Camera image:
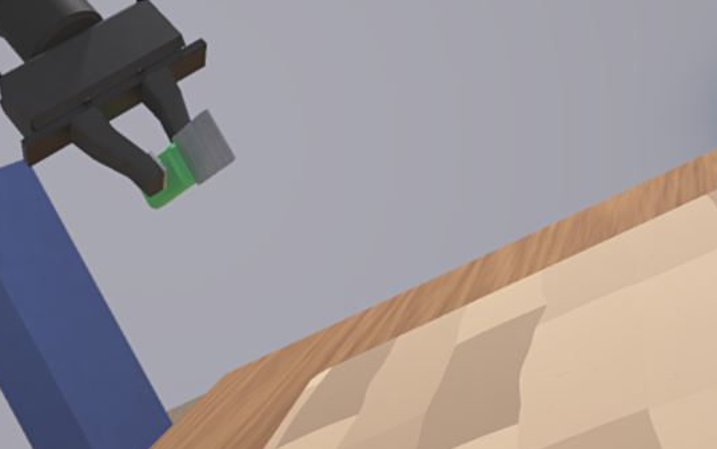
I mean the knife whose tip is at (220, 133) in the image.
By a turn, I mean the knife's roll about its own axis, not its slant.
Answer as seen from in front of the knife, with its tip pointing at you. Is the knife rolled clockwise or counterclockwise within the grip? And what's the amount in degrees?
clockwise, 3°

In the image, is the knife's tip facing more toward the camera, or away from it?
toward
